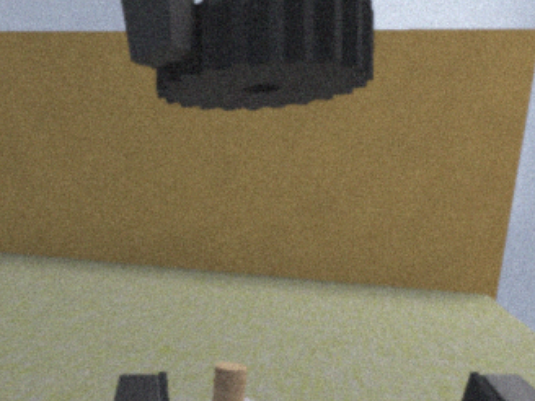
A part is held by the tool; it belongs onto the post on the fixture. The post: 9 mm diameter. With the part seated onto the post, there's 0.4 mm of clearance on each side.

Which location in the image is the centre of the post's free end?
(231, 366)

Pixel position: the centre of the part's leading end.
(261, 89)

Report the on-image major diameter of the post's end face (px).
32 px

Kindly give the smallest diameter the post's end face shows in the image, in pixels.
8 px

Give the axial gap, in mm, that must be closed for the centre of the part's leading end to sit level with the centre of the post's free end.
74 mm

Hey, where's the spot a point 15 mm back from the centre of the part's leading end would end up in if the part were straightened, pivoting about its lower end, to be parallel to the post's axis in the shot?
(267, 25)

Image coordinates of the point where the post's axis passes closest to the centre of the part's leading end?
(255, 91)

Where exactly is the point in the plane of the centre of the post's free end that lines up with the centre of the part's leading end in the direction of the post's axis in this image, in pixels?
(236, 370)

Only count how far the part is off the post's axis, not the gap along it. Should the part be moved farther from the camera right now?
Yes

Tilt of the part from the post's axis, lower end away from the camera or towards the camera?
towards

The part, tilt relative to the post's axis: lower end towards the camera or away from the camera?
towards

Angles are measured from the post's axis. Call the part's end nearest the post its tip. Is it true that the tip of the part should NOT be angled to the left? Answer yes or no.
no

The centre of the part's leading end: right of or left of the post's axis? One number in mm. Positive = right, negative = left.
2

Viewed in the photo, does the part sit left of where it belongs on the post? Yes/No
No

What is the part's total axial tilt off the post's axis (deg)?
8 degrees
